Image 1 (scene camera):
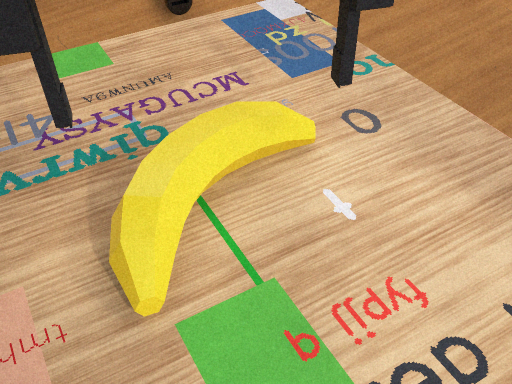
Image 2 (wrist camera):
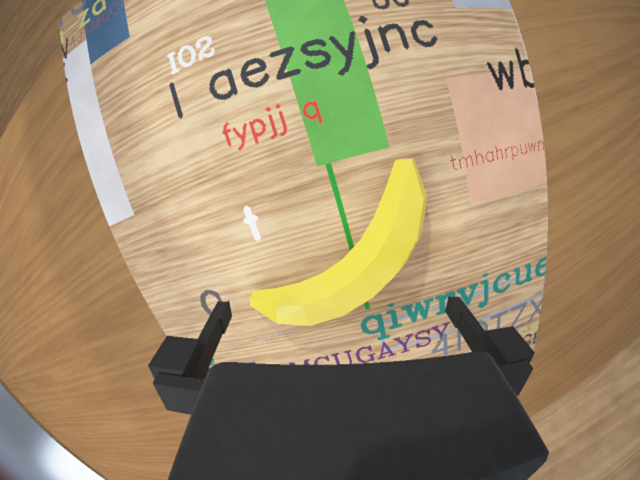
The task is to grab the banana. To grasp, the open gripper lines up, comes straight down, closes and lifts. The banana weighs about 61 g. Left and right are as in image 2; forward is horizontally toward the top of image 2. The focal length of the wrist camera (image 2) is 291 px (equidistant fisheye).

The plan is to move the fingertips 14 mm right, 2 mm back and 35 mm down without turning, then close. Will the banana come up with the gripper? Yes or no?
Yes

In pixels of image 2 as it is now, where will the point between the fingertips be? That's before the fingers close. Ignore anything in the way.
(360, 278)

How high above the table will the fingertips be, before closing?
8 mm

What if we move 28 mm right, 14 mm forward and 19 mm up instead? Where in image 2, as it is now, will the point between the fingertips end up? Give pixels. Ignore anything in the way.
(412, 304)

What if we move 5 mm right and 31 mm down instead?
(346, 278)

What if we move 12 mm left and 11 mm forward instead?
(316, 289)

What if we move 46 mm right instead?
(431, 305)
